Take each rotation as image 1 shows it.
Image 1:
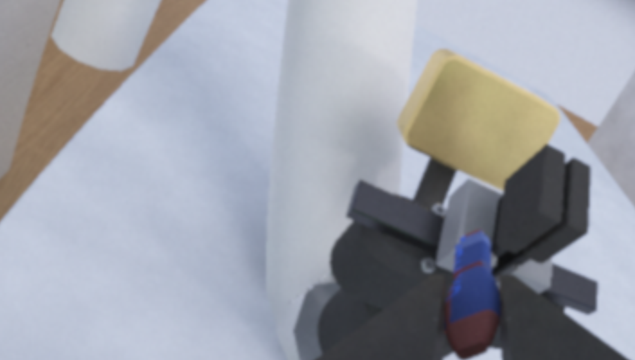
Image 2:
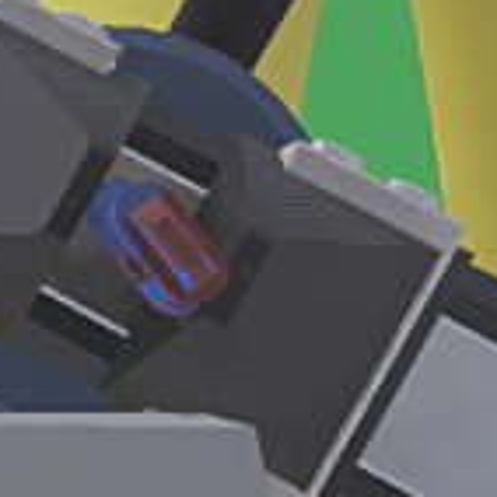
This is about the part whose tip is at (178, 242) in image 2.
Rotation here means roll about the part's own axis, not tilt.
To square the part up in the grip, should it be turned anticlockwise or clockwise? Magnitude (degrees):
clockwise, 24°
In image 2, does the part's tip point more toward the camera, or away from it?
toward
